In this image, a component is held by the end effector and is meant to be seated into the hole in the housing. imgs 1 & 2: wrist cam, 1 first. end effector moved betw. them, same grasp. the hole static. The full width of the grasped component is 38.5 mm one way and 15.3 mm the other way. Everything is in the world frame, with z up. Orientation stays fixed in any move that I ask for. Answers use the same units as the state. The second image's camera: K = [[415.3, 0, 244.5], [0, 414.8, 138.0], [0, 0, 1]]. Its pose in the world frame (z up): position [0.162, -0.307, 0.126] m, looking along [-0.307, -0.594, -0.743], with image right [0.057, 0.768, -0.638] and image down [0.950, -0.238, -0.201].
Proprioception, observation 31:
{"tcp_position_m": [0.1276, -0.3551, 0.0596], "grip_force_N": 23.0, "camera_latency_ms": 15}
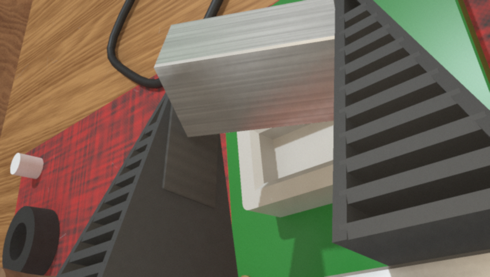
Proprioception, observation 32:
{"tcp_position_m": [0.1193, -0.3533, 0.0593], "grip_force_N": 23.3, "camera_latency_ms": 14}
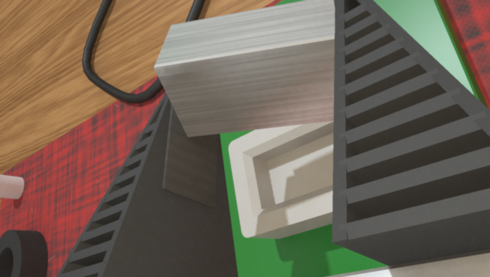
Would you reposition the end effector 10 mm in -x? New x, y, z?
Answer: [0.1093, -0.3533, 0.0593]
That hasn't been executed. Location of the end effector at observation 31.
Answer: [0.1276, -0.3551, 0.0596]
